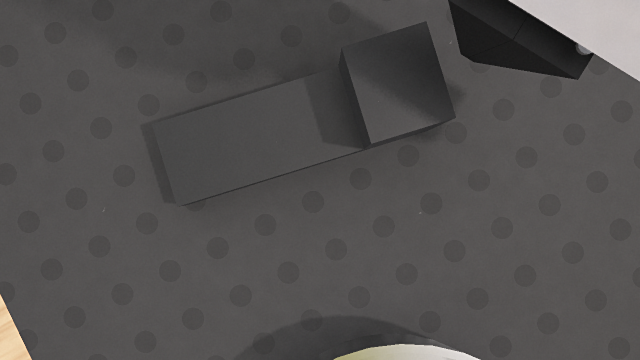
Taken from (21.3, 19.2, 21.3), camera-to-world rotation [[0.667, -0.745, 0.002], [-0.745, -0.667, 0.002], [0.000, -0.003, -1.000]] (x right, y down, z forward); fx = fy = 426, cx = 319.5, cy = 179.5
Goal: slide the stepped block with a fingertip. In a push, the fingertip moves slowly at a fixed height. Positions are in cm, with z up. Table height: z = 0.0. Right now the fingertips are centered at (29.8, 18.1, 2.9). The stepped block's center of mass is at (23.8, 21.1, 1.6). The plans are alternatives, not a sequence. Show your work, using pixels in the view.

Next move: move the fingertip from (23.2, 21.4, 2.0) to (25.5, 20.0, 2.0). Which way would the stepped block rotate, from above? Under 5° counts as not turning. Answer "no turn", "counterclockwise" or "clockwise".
Center of mass: (324, 116)
Path: (311, 119) to (369, 101)
The line of the push goes through the center of mass.
That leaves almost no lever to turn it.
Answer: no turn

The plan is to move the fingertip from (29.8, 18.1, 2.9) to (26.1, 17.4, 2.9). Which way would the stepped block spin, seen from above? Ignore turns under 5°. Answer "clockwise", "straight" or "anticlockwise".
Center of mass: (324, 116)
Path: (469, 54) to (424, 126)
Looking along the push, its line passes 4.0 cm left of the center of mass.
Pushing on the left turns it clockwise.
Answer: clockwise

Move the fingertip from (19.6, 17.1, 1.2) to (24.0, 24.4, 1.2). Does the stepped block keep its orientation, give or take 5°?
Center of mass: (324, 116)
Path: (329, 238) to (276, 67)
Looking along the push, its line passes 1.5 cm left of the center of mass.
Pushing on the left turns it clockwise.
Answer: No.
